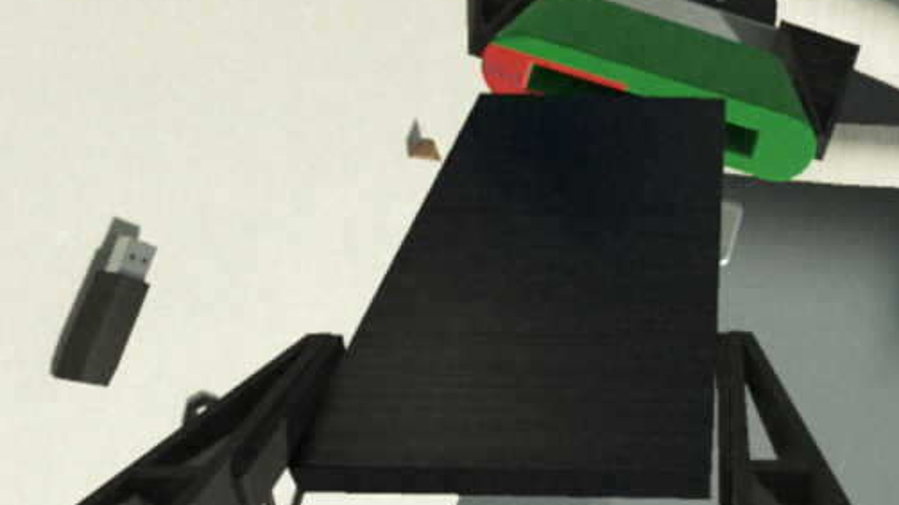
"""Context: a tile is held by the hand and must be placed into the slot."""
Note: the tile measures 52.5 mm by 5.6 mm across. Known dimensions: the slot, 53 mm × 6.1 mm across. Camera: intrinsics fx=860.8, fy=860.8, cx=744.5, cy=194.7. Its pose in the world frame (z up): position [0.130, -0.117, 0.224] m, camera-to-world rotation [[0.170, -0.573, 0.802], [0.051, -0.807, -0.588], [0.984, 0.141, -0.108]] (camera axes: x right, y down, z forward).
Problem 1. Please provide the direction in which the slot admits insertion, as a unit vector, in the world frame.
[0.94, -0.26, -0.21]

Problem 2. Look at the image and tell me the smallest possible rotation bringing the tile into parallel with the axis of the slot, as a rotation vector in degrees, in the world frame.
[-2, 3, -14]

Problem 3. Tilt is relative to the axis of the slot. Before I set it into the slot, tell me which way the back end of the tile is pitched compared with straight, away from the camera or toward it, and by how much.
Away from the camera by 15°

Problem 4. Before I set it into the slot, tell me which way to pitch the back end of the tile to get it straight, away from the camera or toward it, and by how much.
Toward the camera by 15°

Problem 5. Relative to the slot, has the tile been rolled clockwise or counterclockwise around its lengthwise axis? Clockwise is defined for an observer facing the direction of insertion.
Counterclockwise

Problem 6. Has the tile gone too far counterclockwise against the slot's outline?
Yes

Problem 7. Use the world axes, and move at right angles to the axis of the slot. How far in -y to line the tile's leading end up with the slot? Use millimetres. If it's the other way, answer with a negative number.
3.2

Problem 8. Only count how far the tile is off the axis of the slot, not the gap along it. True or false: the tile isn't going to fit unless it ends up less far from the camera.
False

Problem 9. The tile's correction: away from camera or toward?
Away from the camera.

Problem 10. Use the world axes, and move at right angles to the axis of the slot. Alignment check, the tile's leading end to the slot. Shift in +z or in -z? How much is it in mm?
7.9 mm +z
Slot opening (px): [643, 110]
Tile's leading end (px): [604, 106]
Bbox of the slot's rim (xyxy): [524, 62, 758, 155]
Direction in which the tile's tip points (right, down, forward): [0.00, -0.58, 0.81]
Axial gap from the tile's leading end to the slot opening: 9.0 mm
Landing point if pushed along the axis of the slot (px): [608, 95]
